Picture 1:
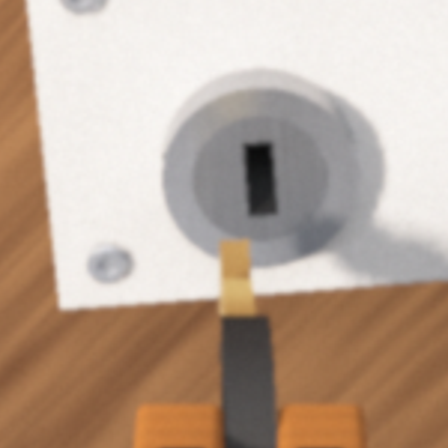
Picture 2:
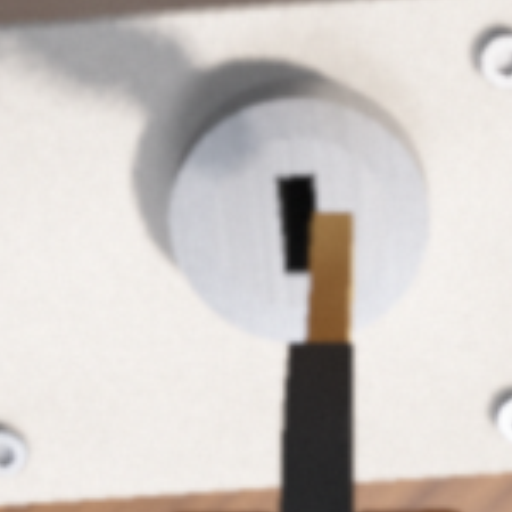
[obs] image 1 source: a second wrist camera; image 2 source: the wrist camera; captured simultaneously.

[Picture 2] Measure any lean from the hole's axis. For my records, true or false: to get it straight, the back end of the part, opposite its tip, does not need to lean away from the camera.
True
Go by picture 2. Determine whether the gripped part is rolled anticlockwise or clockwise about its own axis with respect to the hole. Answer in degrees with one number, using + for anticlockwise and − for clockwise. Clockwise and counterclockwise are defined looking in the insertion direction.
-4
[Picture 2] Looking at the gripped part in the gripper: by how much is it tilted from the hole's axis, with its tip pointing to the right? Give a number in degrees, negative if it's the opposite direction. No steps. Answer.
1
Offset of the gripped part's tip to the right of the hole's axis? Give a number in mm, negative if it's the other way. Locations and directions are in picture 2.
3
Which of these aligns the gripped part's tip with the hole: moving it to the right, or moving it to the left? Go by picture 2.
left
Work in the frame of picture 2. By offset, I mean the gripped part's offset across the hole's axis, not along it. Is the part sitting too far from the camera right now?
No
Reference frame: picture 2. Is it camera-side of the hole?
Yes.
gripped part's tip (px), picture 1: (233, 260)
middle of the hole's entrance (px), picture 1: (260, 179)
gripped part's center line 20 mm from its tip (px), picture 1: (240, 357)
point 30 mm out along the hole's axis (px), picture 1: (270, 338)
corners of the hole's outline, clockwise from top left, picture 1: (242, 143), (272, 141), (278, 214), (248, 216)
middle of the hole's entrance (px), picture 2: (299, 224)
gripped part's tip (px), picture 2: (335, 242)
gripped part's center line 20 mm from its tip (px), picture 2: (327, 382)
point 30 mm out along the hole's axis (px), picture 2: (288, 391)
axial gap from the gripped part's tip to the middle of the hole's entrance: 11 mm
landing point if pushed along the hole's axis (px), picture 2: (336, 188)
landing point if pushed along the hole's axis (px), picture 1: (232, 205)
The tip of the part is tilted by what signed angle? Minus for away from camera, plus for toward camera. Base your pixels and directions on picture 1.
-5°
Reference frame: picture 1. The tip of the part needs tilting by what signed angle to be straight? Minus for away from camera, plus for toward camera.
+5°
